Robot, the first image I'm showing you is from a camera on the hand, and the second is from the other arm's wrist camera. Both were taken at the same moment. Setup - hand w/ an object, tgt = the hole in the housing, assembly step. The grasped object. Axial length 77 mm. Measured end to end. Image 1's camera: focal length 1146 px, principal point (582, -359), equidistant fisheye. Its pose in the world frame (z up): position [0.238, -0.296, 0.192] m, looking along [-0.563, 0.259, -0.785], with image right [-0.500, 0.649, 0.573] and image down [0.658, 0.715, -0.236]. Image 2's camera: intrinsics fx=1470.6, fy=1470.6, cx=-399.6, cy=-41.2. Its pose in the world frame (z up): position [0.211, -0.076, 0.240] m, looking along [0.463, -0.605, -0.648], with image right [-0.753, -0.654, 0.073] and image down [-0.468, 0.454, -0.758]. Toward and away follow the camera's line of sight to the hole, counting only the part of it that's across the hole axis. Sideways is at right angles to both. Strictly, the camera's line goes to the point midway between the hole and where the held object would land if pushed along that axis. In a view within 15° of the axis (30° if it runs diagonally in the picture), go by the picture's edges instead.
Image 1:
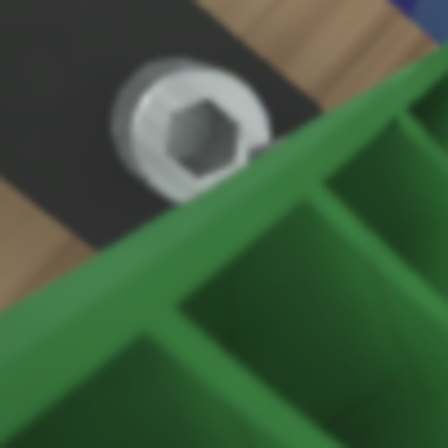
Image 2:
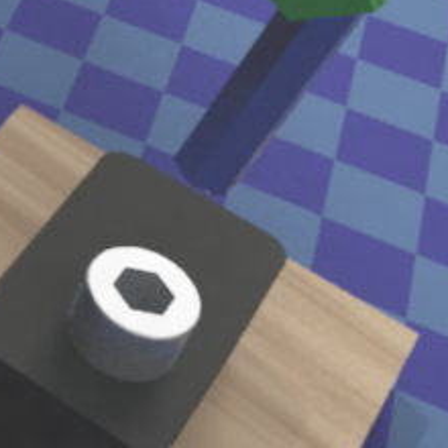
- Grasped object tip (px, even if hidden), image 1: (282, 180)
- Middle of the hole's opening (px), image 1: (203, 138)
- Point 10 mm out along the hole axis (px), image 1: (227, 152)
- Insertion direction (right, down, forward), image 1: [-0.57, 0.24, 0.78]
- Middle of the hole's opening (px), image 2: (143, 290)
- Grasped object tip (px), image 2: (203, 174)
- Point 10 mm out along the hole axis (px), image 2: (163, 251)
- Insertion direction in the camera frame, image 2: [-0.07, 0.76, 0.65]
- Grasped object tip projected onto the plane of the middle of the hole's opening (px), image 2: (143, 290)
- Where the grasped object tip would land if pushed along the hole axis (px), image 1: (203, 138)
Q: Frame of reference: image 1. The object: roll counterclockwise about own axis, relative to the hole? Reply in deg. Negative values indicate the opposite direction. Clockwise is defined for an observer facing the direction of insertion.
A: -8
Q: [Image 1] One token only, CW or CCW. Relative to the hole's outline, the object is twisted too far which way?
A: CW
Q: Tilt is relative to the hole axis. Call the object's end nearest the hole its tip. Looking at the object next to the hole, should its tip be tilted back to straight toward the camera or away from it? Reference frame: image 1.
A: Its tip should be tilted back toward the camera.
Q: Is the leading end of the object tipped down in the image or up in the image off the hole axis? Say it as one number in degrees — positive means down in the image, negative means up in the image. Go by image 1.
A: 7
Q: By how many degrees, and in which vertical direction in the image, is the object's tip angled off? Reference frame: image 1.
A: 7° down
